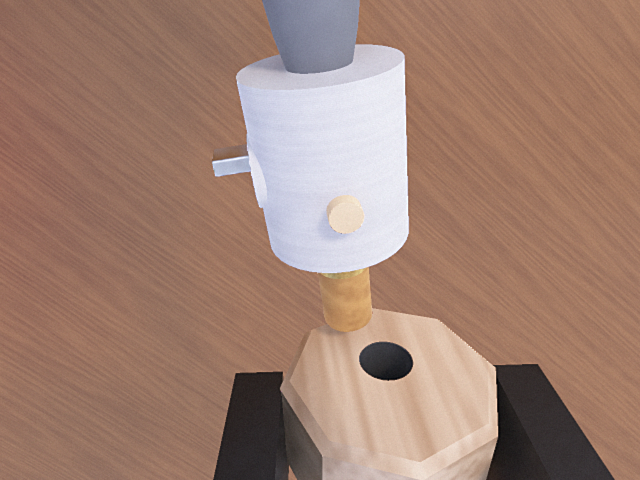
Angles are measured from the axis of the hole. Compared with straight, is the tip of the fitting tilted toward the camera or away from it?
The tip is tilted 2° away from the camera.
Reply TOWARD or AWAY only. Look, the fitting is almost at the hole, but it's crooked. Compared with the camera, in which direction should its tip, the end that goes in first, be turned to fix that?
TOWARD
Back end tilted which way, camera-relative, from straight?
Toward the camera.
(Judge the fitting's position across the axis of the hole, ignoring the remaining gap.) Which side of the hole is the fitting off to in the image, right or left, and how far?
Left, 7.2 mm
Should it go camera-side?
Yes.
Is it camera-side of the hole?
No.
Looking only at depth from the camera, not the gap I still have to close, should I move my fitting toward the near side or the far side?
Toward the near side.
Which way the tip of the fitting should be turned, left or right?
It should be turned to the left.
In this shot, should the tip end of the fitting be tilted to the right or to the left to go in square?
It should be tilted to the left.
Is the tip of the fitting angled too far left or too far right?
Too far right
